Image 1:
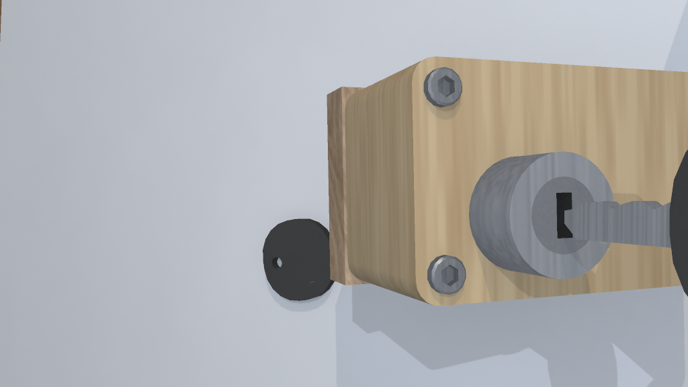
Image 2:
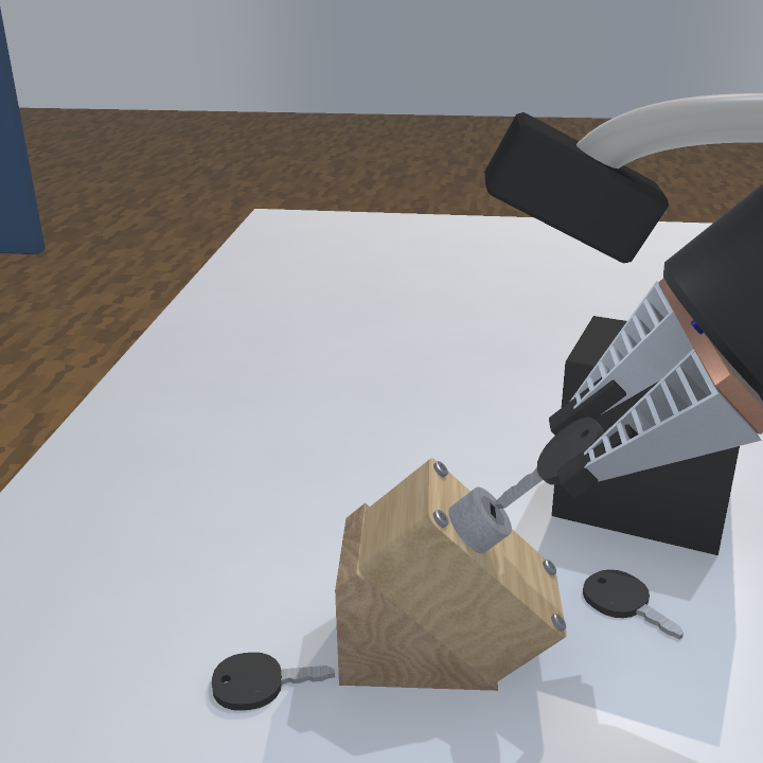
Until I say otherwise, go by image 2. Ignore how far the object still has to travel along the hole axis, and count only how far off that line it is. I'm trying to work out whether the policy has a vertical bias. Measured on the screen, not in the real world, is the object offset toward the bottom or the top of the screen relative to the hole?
Top
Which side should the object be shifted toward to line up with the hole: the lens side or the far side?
the far side
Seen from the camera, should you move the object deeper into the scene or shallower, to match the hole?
Deeper
